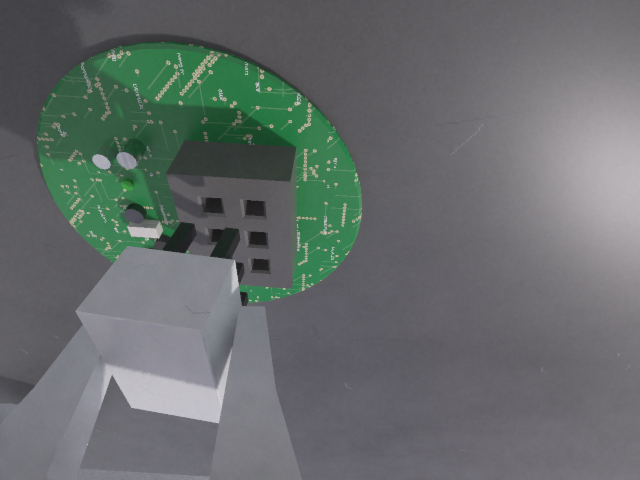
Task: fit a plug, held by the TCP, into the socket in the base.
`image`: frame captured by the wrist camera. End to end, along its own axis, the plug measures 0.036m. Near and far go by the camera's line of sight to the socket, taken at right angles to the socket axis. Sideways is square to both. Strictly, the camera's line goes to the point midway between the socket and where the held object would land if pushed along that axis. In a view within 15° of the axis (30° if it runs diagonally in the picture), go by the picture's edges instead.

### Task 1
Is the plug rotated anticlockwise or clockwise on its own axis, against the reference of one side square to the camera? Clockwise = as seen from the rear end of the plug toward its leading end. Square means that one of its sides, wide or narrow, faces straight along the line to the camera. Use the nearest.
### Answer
anticlockwise

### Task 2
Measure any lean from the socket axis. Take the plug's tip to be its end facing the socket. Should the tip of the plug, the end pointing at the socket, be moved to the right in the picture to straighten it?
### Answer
No

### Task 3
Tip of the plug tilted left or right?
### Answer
Right

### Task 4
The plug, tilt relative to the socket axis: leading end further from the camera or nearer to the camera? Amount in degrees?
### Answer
further, 3 degrees

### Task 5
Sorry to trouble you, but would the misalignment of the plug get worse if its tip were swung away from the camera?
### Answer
Yes

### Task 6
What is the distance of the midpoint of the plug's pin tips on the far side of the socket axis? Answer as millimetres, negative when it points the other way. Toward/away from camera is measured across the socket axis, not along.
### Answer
-0.1

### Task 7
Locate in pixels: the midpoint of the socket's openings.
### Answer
x=237, y=238

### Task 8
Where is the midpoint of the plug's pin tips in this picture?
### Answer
x=217, y=264

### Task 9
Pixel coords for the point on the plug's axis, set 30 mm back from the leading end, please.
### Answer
x=171, y=354

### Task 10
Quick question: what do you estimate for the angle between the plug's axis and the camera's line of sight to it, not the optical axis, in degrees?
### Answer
49 degrees

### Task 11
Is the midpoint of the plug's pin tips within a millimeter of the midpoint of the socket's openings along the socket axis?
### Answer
no

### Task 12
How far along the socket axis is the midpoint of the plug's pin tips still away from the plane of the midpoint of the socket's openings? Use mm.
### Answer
11.8 mm

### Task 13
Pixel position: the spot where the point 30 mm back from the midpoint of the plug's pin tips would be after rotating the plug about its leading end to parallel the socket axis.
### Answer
x=186, y=361

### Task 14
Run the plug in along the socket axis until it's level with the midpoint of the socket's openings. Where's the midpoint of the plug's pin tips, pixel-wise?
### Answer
x=226, y=235
